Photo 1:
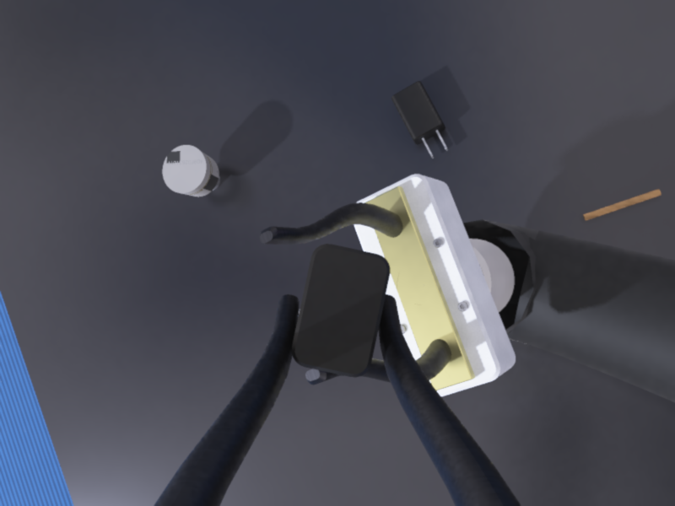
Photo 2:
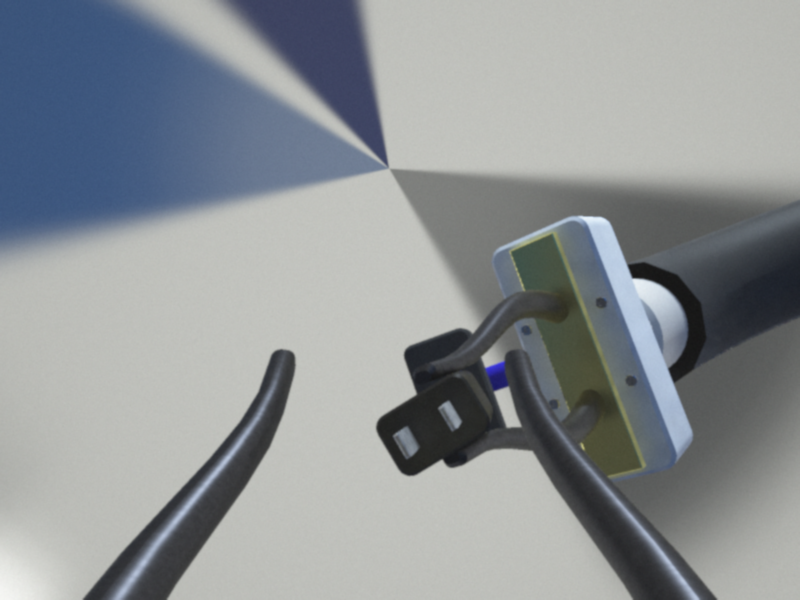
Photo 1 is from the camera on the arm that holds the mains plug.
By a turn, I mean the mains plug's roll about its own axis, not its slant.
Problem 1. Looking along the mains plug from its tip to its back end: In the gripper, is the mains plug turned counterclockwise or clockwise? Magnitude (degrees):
counterclockwise, 12°

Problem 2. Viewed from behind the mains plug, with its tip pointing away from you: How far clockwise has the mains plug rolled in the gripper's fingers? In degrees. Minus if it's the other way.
12

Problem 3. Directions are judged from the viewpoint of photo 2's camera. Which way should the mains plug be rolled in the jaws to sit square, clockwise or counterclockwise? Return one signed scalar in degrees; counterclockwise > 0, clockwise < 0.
-12

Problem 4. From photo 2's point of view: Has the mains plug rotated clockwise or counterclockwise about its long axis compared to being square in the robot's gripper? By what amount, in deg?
counterclockwise, 12°
